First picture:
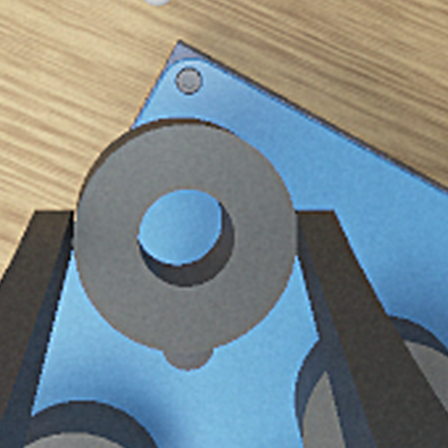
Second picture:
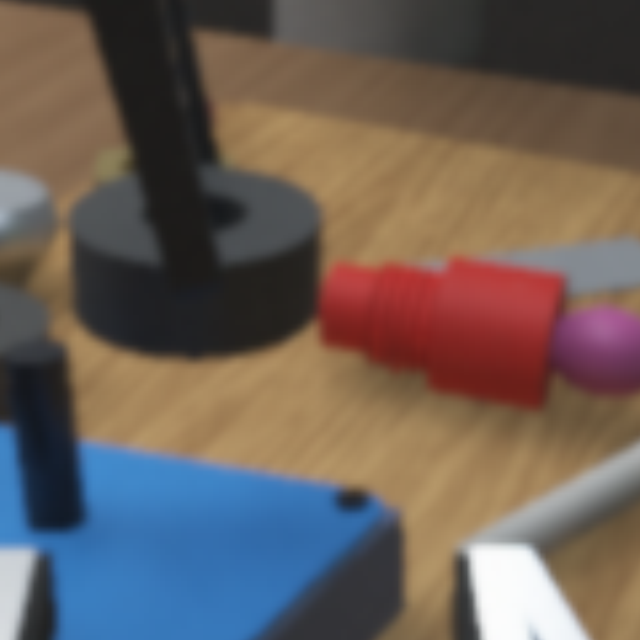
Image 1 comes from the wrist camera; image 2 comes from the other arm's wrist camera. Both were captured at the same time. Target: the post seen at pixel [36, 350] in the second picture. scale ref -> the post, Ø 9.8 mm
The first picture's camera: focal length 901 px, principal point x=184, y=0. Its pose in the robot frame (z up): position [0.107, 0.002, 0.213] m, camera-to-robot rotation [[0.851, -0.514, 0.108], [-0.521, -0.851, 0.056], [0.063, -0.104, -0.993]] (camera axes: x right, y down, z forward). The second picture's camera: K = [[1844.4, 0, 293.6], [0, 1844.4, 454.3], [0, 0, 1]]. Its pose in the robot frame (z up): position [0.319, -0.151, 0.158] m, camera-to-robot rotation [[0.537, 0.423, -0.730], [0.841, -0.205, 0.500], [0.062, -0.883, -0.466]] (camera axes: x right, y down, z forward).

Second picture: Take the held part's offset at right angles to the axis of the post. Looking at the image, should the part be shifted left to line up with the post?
Yes
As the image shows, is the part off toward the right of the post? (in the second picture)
Yes
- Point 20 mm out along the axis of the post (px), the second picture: x=20, y=221
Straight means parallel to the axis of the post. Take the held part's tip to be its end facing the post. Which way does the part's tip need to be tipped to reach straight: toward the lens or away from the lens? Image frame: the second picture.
Toward the lens, by 6°.
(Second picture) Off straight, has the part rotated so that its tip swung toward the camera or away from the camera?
Away from the camera
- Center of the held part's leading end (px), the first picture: x=178, y=220
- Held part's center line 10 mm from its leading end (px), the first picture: x=183, y=232
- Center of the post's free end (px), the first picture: x=187, y=344
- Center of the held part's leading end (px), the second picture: x=197, y=305
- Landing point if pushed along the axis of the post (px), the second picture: x=199, y=337
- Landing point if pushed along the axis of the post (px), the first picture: x=178, y=213
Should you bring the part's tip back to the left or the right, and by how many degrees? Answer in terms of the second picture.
The right, 2°
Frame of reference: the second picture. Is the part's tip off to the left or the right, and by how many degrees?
The left, 2°
